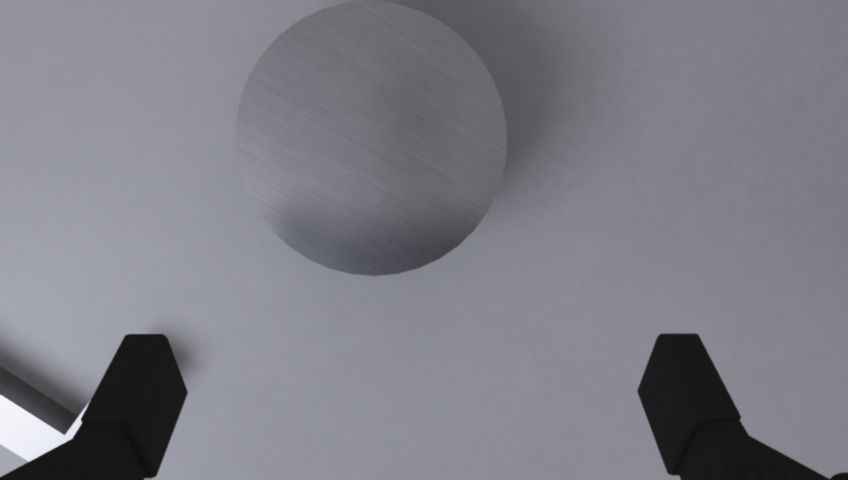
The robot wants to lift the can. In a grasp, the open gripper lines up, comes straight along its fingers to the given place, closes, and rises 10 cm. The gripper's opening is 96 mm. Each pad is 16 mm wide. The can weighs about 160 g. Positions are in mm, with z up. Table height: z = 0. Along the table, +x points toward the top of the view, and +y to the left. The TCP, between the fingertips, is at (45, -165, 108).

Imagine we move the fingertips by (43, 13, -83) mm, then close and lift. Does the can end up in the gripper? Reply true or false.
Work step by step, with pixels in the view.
Open fingertips: (226, 134) and (518, 136)
Their height above the table: 25 mm
Way in: clear.
The fingers overlap it by 14 mm from their tips.
Width at the pads: 84 mm
Once gripped, the pads press on it head-on.
Weight: about 160 g
Center of mass: (375, 142)
The pads can hold that.
Answer: true
